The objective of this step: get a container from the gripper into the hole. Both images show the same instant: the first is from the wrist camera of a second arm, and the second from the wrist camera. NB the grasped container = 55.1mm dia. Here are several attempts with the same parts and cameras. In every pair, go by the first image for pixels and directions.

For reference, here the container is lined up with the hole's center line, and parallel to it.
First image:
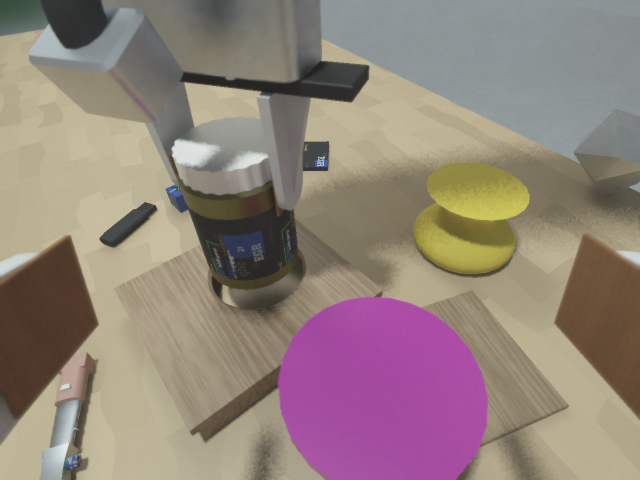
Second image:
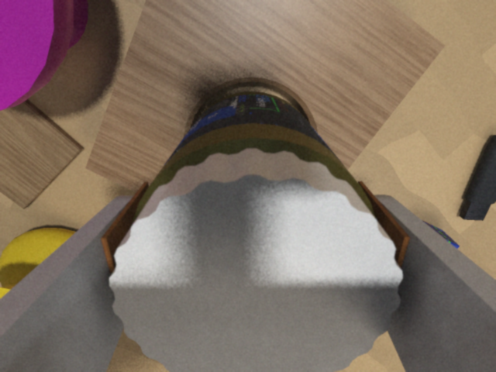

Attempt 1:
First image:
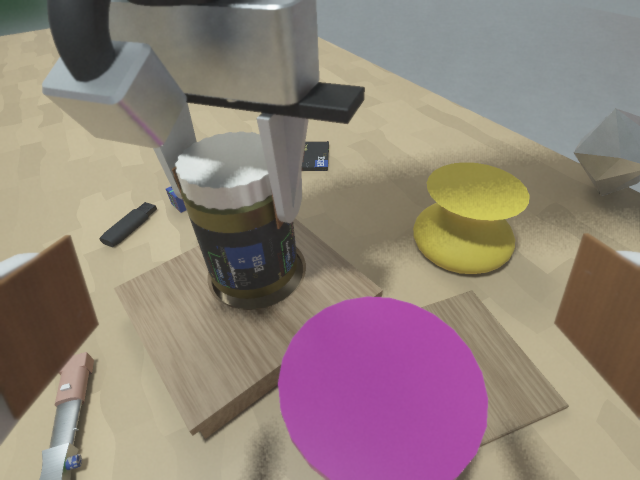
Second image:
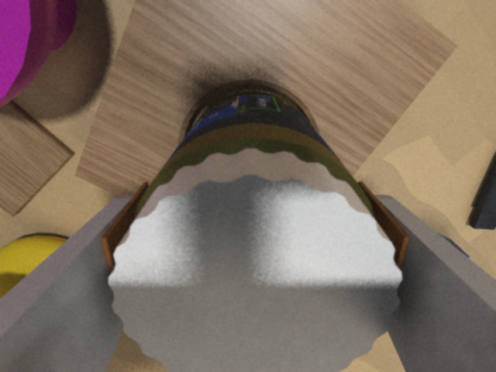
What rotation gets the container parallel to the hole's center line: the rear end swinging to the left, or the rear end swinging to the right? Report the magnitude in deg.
0°
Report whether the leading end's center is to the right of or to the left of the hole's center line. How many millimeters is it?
Left, 1.2 mm
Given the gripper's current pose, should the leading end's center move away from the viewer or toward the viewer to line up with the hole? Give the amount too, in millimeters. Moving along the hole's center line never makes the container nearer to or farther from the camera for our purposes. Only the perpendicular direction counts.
Toward, 0.7 mm
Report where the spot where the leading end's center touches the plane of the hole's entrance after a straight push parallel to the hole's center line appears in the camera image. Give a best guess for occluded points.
(255, 269)
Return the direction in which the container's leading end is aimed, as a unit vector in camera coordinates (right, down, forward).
[0.03, 0.72, 0.69]

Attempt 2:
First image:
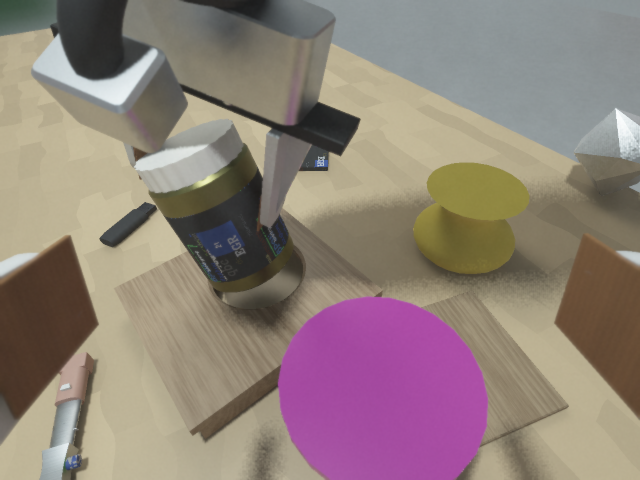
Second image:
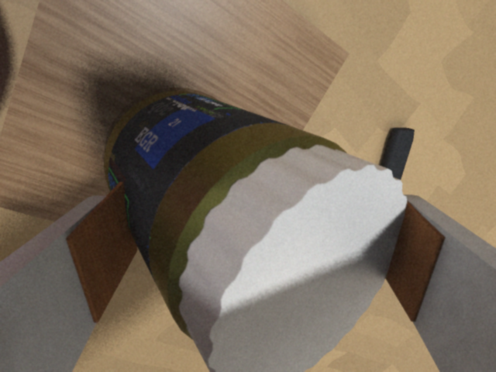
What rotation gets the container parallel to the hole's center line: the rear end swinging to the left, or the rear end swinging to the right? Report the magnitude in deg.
Right, 14°
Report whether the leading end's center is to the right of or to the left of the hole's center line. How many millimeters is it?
Left, 1.7 mm
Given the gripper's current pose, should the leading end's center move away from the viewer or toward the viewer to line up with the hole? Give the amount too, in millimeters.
Away, 4.8 mm
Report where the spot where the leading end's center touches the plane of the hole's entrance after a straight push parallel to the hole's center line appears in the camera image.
(255, 275)
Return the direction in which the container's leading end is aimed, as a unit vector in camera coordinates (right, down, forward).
[0.33, 0.77, 0.55]

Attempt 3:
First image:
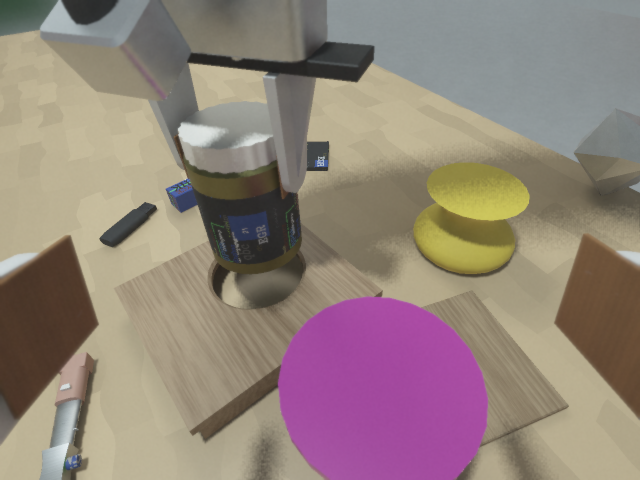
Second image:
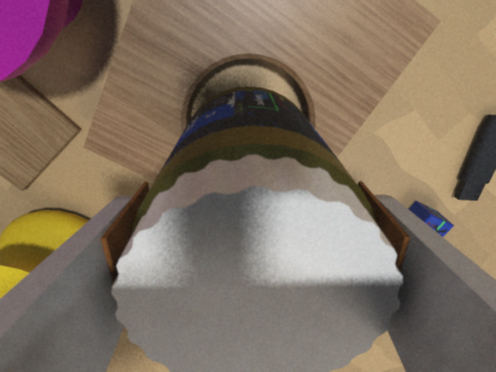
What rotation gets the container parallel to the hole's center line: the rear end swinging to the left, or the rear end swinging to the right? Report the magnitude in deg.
0°
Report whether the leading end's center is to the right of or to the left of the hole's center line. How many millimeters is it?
Right, 4.0 mm
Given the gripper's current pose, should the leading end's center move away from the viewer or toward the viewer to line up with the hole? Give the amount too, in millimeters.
Toward, 5.2 mm
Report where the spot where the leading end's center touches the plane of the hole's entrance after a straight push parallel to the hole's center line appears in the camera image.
(262, 262)
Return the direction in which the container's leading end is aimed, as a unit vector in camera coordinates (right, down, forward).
[0.04, 0.74, 0.67]

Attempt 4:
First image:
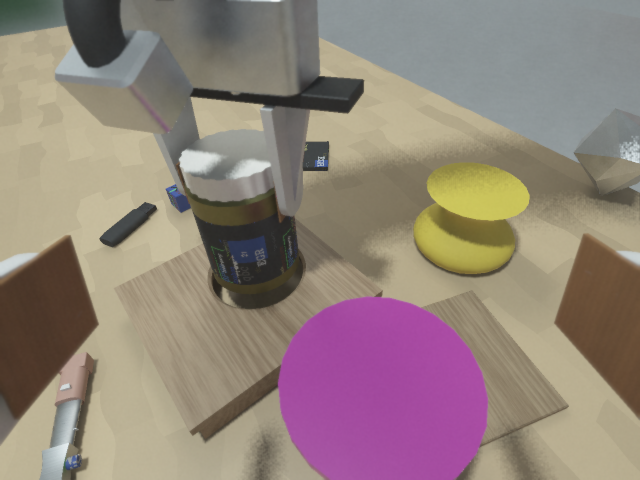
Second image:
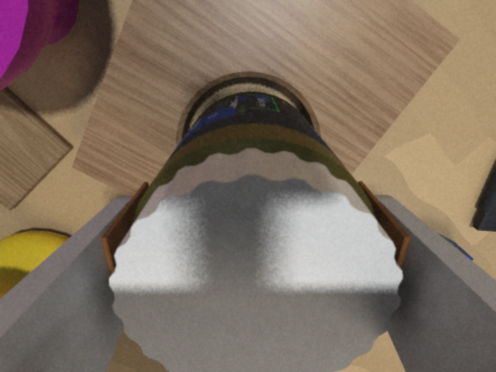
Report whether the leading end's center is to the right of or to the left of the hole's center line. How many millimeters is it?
Right, 0.7 mm
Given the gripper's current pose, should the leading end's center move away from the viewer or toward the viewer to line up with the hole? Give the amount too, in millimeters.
Toward, 3.1 mm
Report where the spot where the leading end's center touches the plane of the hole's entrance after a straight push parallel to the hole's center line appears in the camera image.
(257, 265)
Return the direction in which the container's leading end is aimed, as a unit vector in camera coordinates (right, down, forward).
[0.04, 0.75, 0.66]

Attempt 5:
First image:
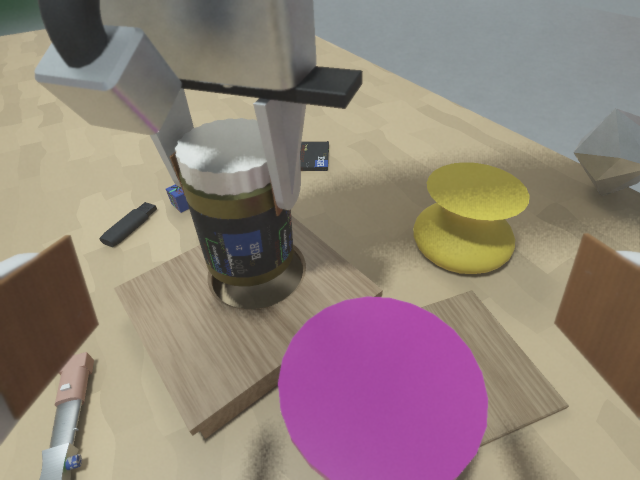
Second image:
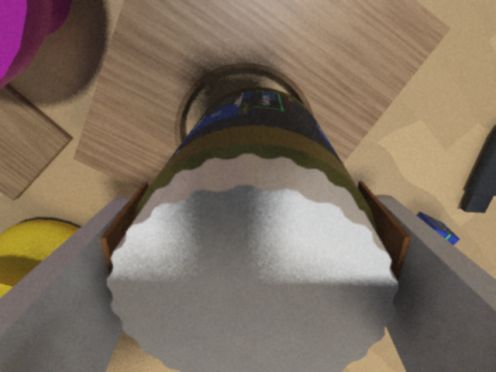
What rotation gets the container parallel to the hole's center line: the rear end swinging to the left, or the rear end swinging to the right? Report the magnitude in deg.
Left, 2°
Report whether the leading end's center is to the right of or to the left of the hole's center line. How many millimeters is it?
Left, 2.0 mm
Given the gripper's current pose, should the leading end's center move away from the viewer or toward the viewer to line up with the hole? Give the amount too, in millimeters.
Toward, 6.2 mm
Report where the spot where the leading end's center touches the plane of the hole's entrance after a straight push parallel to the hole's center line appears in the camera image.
(252, 263)
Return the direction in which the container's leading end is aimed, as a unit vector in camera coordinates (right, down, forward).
[-0.01, 0.72, 0.70]
